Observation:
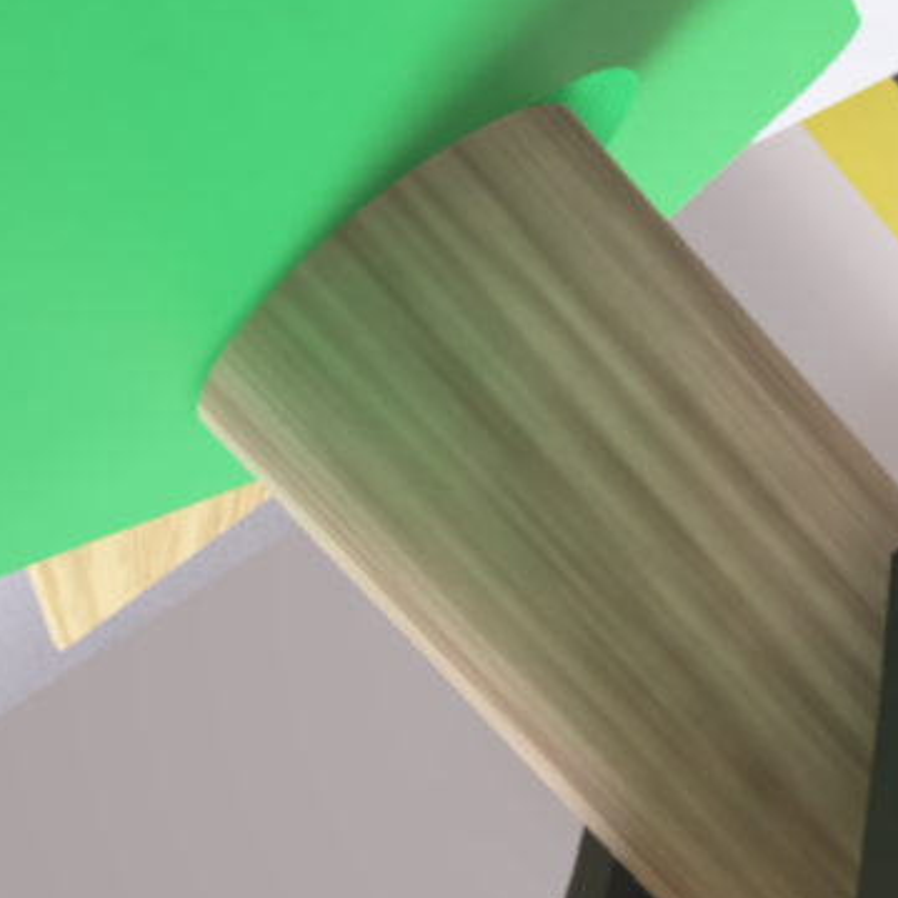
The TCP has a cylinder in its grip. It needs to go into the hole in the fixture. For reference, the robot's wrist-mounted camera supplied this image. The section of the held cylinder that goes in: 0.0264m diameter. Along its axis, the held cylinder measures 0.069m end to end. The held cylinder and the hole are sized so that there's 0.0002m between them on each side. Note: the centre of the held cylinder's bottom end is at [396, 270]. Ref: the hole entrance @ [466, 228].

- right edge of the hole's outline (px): [637, 83]
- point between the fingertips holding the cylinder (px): [842, 665]
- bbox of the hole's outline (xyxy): [283, 68, 636, 376]
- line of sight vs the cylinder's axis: 77°
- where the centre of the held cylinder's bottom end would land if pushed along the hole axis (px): [392, 266]
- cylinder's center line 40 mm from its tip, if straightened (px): [863, 789]
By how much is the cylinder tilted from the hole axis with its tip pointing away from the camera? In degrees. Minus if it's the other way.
1
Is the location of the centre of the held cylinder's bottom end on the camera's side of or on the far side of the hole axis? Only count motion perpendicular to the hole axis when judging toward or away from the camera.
camera's side
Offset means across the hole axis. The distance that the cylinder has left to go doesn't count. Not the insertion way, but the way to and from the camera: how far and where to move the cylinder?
4.7 mm farther from the camera
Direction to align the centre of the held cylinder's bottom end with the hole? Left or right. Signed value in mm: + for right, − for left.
4.6
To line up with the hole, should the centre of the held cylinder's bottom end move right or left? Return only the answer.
right
